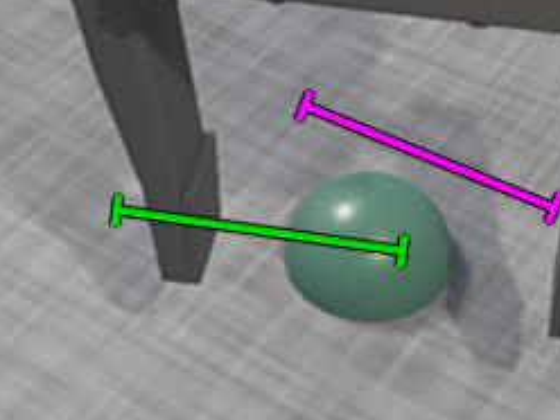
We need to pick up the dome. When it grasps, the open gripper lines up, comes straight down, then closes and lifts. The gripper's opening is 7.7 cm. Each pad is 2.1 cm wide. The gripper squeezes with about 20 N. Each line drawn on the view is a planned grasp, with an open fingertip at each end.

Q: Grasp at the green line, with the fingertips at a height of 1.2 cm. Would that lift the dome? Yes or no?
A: No
